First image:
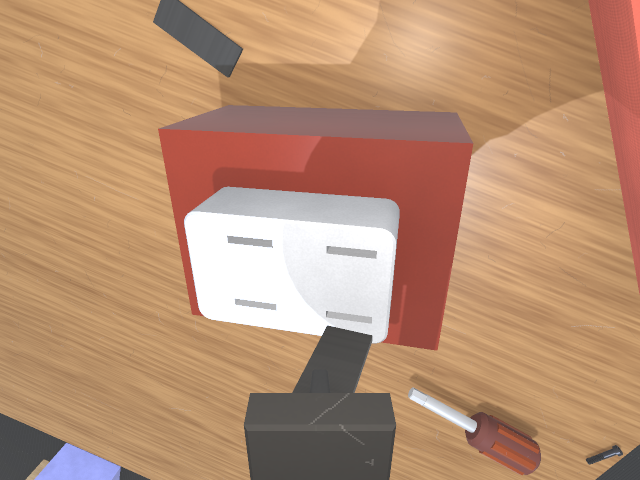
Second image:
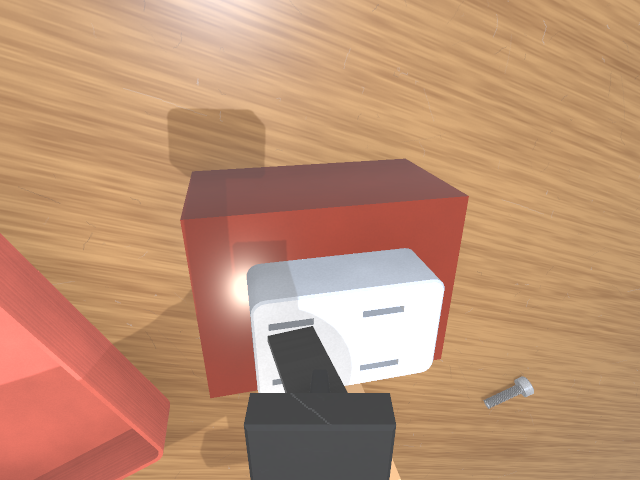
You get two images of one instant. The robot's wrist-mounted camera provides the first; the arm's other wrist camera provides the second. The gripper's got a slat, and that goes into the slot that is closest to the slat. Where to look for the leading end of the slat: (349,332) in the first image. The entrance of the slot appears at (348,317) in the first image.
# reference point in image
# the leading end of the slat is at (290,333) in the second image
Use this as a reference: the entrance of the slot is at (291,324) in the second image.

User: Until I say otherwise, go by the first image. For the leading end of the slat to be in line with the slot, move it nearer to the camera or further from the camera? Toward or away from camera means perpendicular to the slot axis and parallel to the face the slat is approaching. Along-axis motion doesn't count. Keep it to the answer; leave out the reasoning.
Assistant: nearer

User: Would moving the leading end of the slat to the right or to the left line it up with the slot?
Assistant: left

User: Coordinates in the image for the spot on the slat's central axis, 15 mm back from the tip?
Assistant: (336,362)

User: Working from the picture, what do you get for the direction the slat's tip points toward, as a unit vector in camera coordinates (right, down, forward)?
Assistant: [0.33, -0.42, 0.84]

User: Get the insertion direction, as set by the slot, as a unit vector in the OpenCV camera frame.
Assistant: [0.22, -0.44, 0.87]

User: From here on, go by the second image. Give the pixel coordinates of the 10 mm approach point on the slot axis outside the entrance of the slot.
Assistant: (296,342)

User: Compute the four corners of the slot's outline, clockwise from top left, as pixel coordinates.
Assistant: (268,324), (313,318), (313,324), (268,331)

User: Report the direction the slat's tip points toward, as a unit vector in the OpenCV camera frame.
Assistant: [-0.33, -0.41, 0.85]

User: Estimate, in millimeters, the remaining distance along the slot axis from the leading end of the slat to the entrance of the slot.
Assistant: 7 mm

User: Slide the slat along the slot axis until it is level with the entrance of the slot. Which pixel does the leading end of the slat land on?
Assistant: (287,321)

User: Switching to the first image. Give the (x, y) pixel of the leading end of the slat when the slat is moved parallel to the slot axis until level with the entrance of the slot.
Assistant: (352,321)
